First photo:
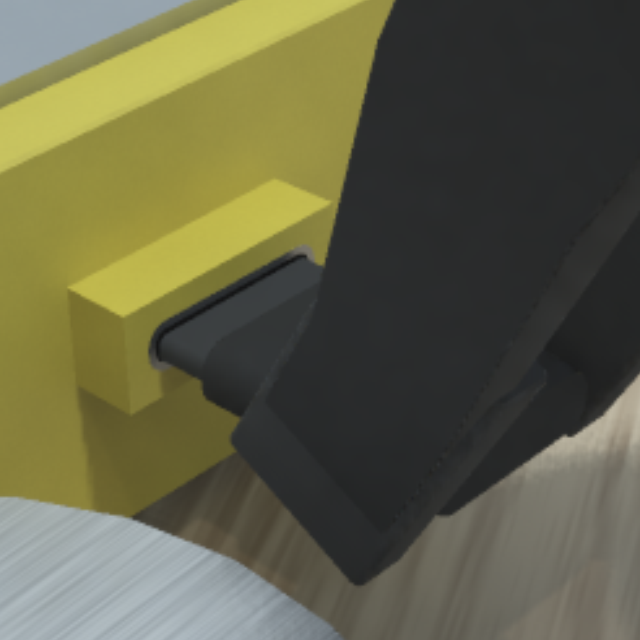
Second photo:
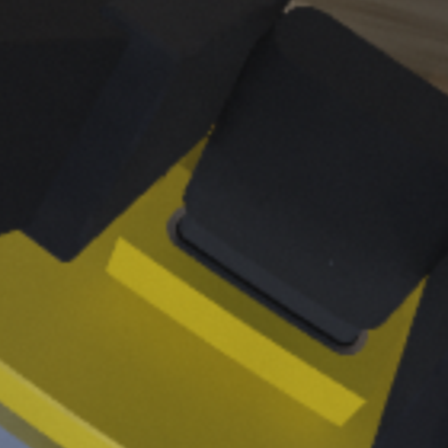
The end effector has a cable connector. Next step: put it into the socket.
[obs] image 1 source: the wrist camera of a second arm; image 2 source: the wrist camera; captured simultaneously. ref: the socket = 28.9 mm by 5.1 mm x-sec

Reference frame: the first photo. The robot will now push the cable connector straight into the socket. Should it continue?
Yes. It's lined up and straight, so guide it straight in.
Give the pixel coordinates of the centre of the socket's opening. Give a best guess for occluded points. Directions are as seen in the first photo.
x=233, y=306
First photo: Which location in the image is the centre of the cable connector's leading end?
x=234, y=308
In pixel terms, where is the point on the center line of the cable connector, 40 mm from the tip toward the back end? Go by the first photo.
x=476, y=425
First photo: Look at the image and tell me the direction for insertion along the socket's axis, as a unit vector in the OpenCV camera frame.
[-0.65, -0.34, 0.68]
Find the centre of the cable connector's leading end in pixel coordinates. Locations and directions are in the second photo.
x=268, y=279
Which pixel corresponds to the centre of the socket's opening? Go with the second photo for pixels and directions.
x=267, y=281
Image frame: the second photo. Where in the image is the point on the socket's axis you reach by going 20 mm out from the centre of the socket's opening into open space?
x=314, y=211
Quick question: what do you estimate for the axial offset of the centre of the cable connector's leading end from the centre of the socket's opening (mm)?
0 mm
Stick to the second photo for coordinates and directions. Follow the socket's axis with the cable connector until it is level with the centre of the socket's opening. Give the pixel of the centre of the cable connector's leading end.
x=268, y=280
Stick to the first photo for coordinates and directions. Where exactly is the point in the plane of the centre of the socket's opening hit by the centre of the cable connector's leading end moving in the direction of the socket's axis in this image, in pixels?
x=233, y=307
